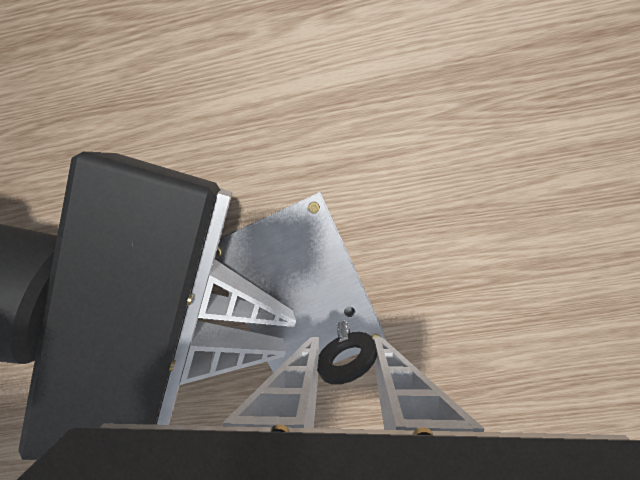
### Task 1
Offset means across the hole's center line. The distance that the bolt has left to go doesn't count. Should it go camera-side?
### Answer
No.
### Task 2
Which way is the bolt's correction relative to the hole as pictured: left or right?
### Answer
Right
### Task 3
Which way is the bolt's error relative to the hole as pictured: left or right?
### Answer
Left
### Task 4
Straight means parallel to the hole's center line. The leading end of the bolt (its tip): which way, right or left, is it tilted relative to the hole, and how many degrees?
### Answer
Left, 2°
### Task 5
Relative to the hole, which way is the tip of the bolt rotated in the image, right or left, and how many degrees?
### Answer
Left, 2 degrees
